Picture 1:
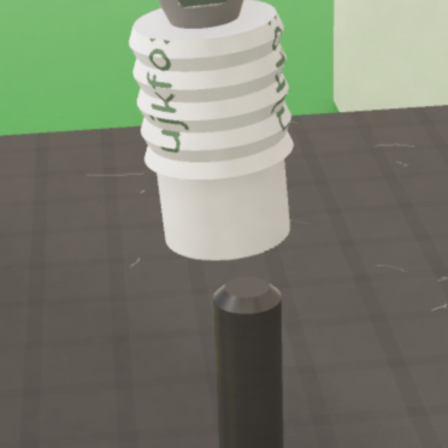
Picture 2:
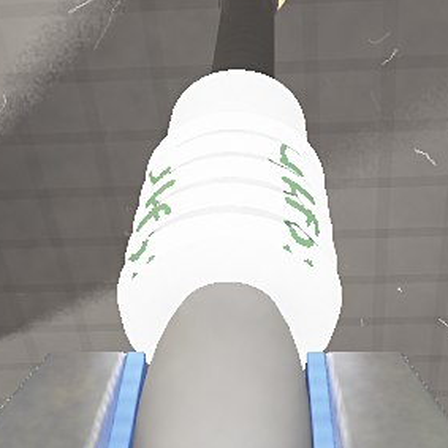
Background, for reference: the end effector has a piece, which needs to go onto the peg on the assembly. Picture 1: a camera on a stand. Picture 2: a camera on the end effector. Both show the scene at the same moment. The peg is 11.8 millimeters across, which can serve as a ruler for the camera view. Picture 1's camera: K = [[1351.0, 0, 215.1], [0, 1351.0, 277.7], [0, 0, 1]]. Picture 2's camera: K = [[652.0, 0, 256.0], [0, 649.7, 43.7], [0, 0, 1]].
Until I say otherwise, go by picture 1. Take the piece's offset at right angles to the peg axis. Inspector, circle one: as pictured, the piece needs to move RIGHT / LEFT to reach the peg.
Right

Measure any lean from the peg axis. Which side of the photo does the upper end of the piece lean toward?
The left.

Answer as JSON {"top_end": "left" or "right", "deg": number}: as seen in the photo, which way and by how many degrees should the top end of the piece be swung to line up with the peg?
{"top_end": "right", "deg": 3.8}

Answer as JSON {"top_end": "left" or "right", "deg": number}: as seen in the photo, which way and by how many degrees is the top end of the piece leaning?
{"top_end": "left", "deg": 3.8}
